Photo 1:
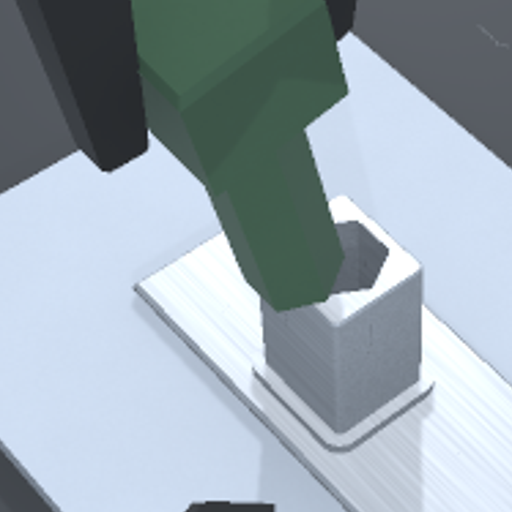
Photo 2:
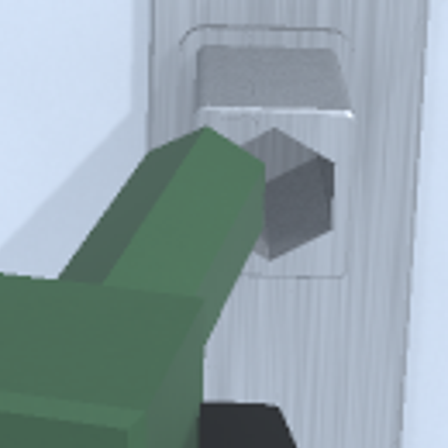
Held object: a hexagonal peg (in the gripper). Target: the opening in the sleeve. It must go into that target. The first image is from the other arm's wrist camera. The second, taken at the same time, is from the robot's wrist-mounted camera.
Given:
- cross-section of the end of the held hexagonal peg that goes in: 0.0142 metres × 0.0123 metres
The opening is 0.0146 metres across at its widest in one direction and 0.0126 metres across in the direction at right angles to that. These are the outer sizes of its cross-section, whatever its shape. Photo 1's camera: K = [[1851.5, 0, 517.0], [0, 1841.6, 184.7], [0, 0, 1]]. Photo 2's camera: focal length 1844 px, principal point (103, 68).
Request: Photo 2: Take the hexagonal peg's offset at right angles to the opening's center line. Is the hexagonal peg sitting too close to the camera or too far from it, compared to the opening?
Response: Too close
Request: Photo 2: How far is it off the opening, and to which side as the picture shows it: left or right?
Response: 6.7 mm to the left
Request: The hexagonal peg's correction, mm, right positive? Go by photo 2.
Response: 6.7 mm
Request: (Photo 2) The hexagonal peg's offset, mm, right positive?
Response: -6.7 mm
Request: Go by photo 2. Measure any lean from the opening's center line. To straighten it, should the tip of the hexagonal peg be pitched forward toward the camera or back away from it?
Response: The tip should be pitched back away from the camera.
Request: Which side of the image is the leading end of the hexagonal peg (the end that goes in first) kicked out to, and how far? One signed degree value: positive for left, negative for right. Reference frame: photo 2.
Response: -13°
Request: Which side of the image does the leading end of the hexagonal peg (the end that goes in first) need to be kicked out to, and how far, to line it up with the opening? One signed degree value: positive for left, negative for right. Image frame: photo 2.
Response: 13°
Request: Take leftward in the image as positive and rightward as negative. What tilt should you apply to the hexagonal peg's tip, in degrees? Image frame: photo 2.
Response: 13°
